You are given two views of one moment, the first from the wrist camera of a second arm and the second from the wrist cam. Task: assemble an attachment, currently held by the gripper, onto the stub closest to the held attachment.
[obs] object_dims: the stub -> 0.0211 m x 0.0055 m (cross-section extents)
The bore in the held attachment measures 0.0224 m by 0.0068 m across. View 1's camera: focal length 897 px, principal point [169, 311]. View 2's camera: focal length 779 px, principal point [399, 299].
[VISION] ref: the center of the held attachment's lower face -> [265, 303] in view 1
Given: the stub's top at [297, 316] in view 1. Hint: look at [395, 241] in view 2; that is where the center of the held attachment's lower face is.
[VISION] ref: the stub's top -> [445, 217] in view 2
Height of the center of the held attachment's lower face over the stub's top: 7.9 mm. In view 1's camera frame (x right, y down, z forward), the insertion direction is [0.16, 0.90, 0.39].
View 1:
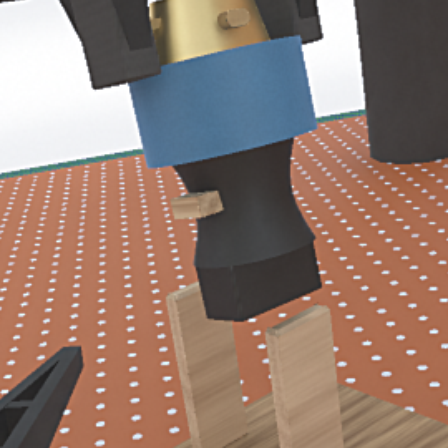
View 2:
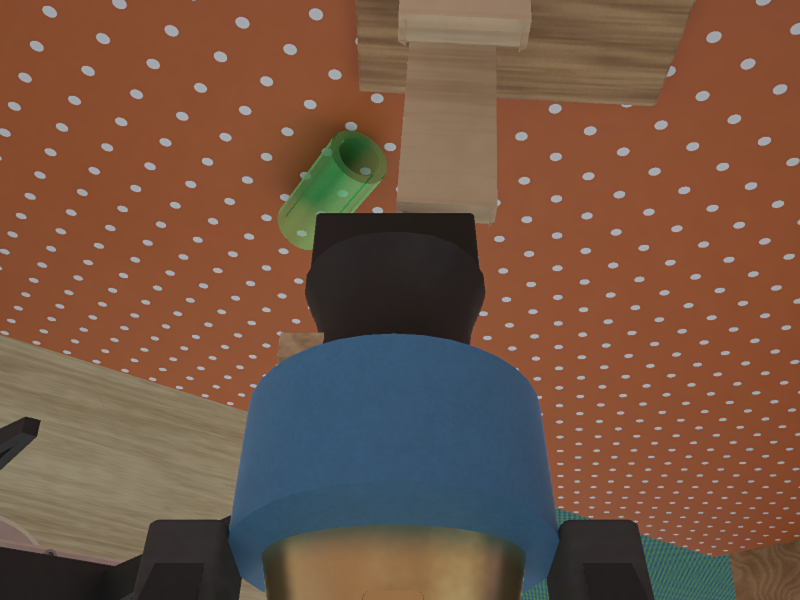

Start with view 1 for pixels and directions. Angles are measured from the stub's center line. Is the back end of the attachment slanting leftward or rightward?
It slants leftward.
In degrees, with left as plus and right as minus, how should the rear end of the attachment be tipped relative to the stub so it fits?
-5°
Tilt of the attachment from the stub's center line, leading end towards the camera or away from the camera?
Towards
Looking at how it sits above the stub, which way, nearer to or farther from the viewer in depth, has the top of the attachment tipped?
Away from the viewer
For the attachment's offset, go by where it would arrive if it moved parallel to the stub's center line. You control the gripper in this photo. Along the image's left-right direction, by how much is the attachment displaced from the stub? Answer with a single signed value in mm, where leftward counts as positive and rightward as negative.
+8.4 mm
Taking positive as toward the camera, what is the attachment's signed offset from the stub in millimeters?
+5.8 mm
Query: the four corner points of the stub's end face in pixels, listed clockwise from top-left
[265, 328], [316, 302], [328, 305], [277, 332]
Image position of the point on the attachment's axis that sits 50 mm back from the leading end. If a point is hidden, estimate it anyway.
[227, 124]
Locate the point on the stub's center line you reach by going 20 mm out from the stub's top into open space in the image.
[289, 251]
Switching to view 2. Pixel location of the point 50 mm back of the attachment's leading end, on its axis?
[394, 452]
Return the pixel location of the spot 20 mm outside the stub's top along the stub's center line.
[442, 297]
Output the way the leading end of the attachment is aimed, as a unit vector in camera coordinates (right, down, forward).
[0.00, -0.73, 0.68]
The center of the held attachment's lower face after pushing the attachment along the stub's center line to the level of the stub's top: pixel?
[397, 210]
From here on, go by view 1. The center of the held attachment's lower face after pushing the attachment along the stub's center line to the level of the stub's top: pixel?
[268, 328]
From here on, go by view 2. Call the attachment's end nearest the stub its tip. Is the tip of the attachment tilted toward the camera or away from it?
away
